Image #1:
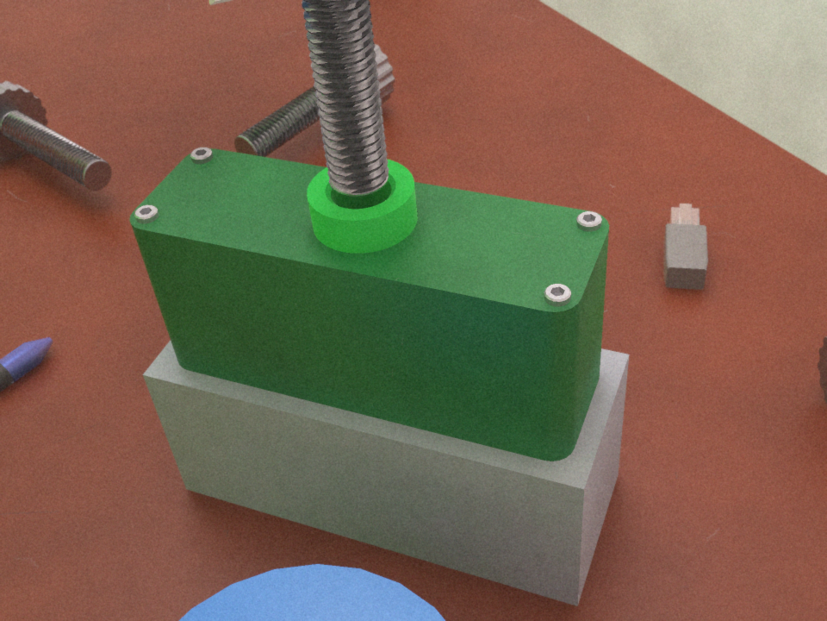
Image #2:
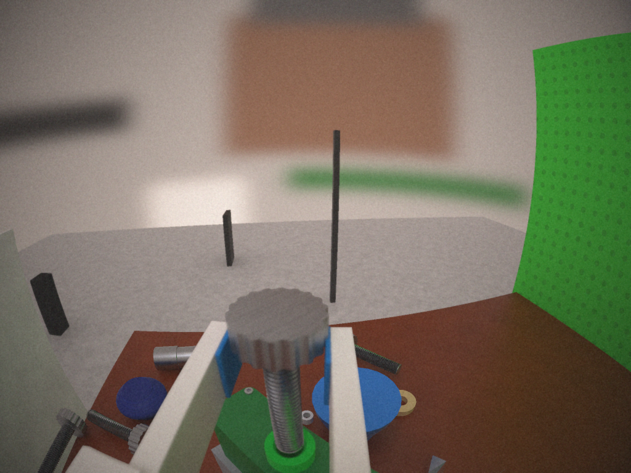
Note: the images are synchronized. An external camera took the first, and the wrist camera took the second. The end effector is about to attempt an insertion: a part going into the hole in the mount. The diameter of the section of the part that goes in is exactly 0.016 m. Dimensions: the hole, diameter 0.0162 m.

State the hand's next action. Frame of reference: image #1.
It's lined up and straight, so push it straight in.
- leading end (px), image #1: (359, 180)
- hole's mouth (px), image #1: (360, 187)
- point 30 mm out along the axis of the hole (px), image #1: (346, 86)
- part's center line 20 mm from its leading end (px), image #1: (350, 113)
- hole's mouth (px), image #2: (289, 444)
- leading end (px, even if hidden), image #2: (289, 442)
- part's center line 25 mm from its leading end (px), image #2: (286, 417)
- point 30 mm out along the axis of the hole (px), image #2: (286, 415)
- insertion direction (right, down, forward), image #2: [-0.01, 0.96, 0.29]
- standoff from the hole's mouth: 2.4 mm
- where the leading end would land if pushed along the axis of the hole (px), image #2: (289, 444)
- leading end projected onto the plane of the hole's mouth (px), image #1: (360, 187)
